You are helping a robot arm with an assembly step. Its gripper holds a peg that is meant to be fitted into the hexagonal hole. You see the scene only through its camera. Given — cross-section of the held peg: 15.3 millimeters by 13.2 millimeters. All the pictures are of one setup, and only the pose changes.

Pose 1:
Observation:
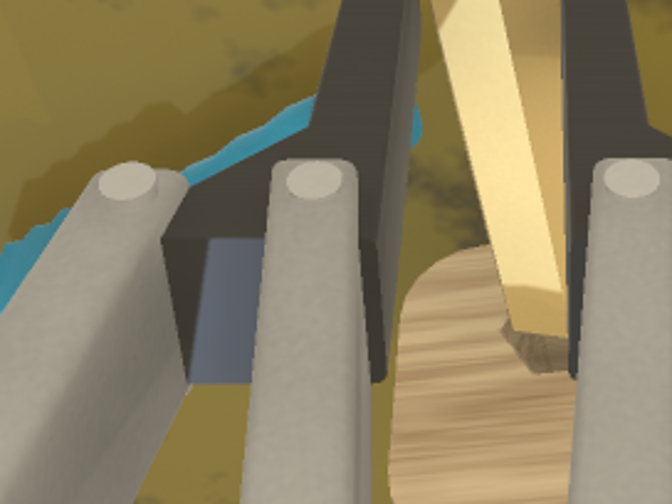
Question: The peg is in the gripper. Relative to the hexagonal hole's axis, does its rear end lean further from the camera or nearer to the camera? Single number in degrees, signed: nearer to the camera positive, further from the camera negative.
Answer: 1

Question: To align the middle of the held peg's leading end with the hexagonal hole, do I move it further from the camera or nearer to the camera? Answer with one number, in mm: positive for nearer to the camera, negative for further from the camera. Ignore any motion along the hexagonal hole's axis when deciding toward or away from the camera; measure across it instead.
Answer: -2

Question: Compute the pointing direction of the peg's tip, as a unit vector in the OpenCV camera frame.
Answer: [0.14, 0.78, 0.61]

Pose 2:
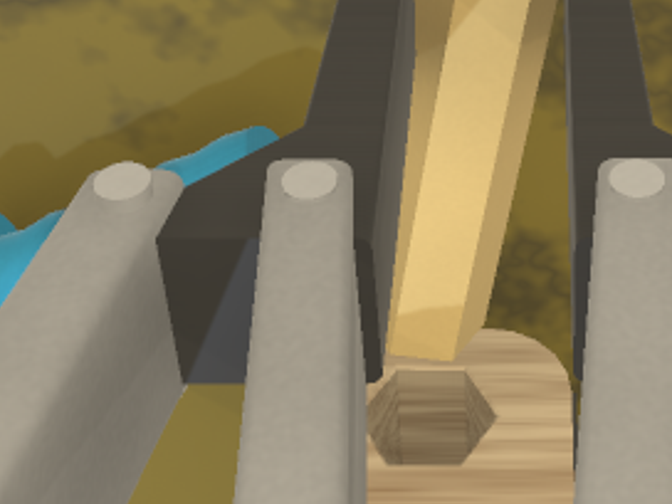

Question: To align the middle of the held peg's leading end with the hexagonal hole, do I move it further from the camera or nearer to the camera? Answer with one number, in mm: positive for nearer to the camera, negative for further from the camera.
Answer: 4

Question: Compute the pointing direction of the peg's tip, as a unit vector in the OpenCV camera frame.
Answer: [-0.18, 0.82, 0.54]

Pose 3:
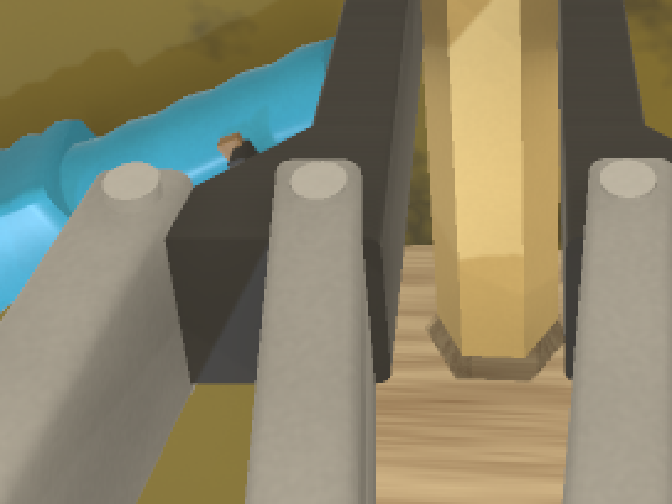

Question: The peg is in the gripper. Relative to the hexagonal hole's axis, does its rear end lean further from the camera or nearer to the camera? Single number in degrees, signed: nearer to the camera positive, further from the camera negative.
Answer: 0

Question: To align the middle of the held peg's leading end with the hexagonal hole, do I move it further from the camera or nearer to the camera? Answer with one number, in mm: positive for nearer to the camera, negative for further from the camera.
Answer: 0

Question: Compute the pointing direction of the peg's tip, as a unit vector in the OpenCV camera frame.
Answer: [0.00, 0.83, 0.56]

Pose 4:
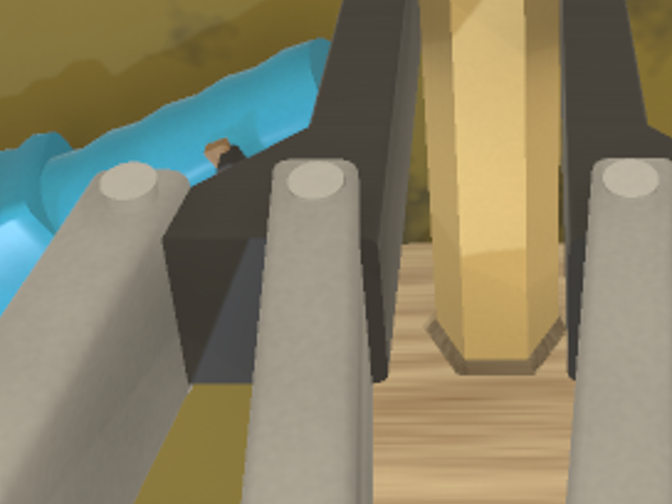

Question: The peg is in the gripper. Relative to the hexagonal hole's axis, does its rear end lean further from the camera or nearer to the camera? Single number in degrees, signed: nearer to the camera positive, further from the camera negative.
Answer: 0

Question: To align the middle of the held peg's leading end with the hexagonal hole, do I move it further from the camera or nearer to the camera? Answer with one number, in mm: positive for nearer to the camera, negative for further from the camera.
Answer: 0

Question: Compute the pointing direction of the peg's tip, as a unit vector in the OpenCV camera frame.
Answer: [0.00, 0.83, 0.56]

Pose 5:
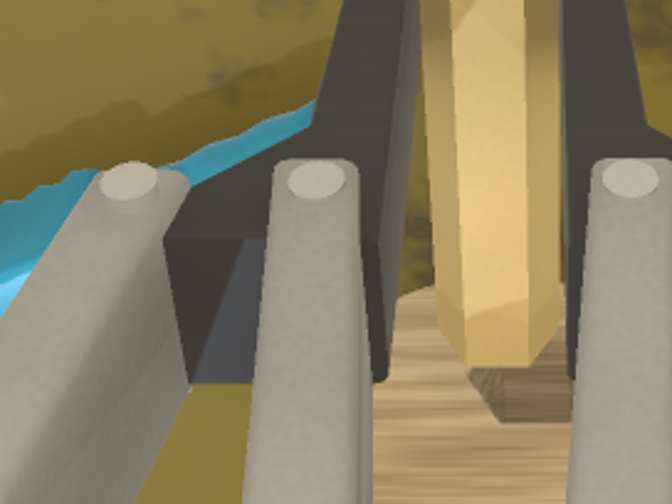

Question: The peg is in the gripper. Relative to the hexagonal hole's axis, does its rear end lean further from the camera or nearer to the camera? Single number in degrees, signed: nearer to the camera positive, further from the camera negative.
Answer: -5

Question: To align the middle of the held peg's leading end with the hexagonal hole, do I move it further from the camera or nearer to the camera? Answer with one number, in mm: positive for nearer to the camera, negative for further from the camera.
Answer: 0

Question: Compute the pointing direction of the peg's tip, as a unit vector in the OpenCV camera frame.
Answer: [0.00, 0.85, 0.53]

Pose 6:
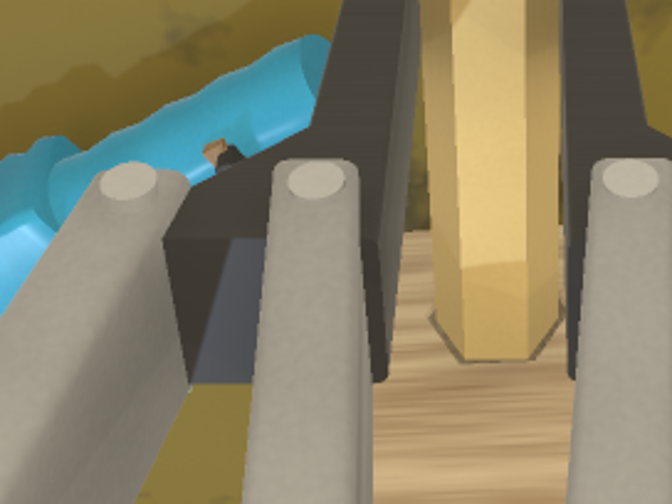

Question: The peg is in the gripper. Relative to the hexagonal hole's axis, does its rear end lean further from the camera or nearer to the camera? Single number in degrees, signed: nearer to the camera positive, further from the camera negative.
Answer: -2

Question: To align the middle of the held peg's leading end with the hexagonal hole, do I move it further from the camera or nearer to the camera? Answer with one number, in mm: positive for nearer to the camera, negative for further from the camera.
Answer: -3

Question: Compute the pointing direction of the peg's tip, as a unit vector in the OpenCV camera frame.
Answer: [0.00, 0.83, 0.56]
